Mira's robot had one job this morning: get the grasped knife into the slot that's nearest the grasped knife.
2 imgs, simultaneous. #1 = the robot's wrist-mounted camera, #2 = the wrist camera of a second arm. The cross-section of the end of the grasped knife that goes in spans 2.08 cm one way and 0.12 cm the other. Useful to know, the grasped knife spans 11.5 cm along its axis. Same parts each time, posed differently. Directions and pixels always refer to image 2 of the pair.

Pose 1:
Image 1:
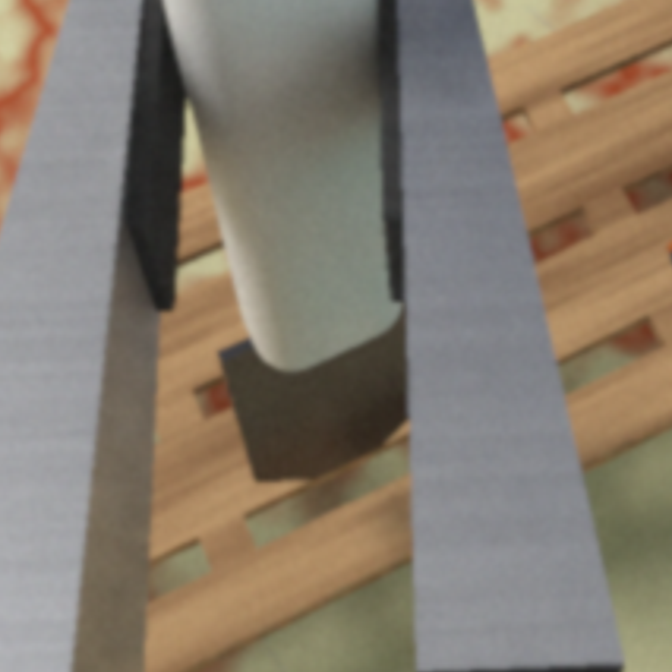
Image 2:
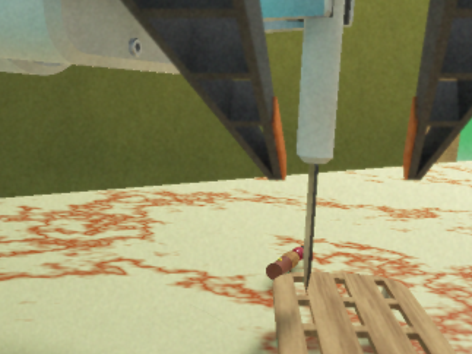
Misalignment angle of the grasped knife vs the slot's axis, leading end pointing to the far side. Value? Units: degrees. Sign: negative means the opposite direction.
0
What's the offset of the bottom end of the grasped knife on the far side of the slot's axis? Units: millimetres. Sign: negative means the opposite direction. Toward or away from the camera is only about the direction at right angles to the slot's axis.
0
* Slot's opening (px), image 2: [306, 311]
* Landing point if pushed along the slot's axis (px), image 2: [303, 311]

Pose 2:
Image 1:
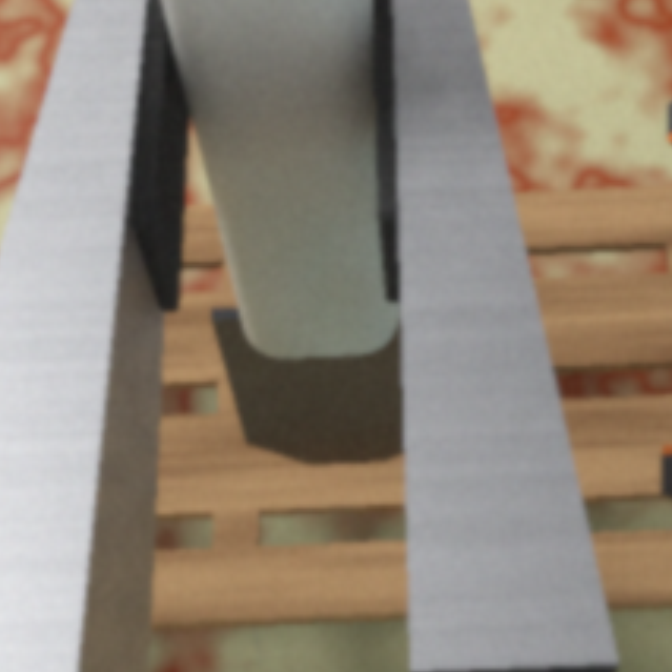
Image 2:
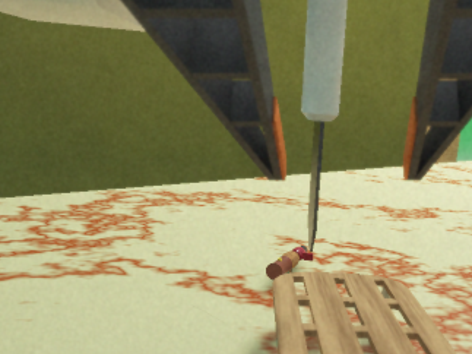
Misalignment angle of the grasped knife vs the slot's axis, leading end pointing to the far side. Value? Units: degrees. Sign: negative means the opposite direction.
0
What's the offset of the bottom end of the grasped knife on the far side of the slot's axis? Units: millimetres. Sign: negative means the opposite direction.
0
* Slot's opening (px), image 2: [306, 311]
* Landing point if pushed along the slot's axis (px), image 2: [306, 311]

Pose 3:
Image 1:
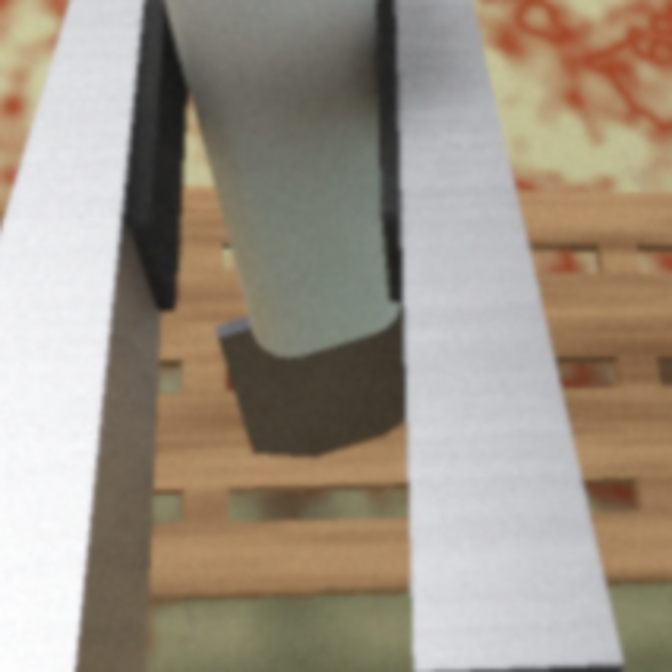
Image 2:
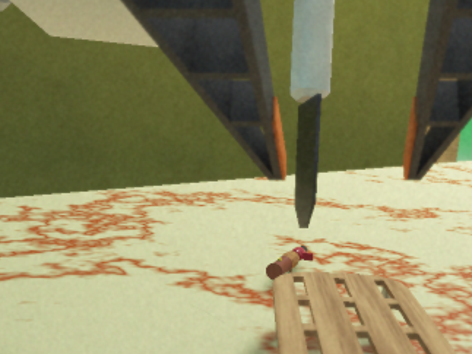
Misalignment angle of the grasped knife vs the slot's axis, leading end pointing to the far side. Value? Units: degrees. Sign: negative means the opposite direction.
-13
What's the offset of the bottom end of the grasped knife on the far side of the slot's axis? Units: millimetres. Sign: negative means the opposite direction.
2
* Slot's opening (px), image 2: [306, 311]
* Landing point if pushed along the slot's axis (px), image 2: [298, 308]
